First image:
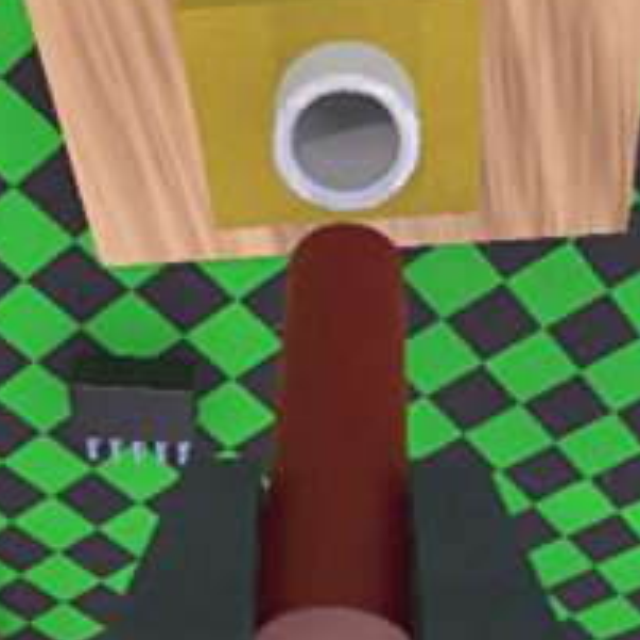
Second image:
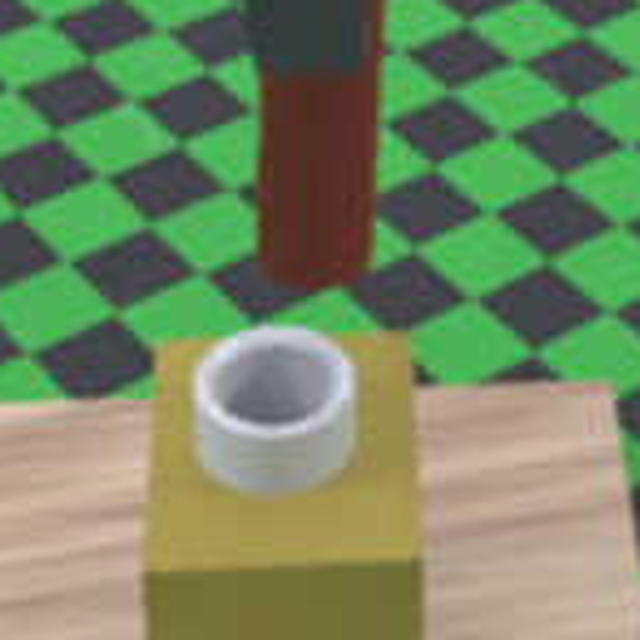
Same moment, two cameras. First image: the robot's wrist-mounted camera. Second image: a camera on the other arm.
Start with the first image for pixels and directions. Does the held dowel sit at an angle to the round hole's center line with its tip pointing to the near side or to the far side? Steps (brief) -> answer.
If it were straight, the held dowel would be seen about 35° from end-on
It's seen about 37° from end-on
Its back end leans 37 - 35 = 2° to the far side, so its tip points to the near side
Final answer: Near side
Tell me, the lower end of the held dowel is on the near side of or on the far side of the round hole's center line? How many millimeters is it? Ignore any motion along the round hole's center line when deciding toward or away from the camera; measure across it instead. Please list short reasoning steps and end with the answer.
The first image: tip at (346, 271), round hole at (345, 147)
The second image: tip at (315, 251), round hole at (273, 378)
Let g be the gap along the axis, d the offset away from the first image's camera, and s the offset to the right in the first image
s ≈ 0.2 mm
In the first image it looks 13.8 mm out along the axis: 0.48 g + 0.88 d = 13.8
In the second image it looks 13.9 mm out along the axis: 0.73 g - 0.07 d + 0.68 s = 13.9
Solving: g = 19.3 mm, d = 5.1 mm
Final answer: 5.1 mm to the far side
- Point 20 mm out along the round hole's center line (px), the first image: (345, 237)
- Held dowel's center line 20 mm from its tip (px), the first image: (341, 390)
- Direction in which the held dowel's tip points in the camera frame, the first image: [0.03, -0.74, 0.67]
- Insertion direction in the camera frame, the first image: [0.01, -0.71, 0.70]
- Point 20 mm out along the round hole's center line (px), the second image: (270, 246)
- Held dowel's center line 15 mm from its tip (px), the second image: (318, 147)
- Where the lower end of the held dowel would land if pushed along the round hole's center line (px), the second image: (317, 378)
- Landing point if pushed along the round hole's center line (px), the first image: (346, 182)
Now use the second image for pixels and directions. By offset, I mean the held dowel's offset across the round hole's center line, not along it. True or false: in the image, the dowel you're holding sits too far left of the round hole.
False
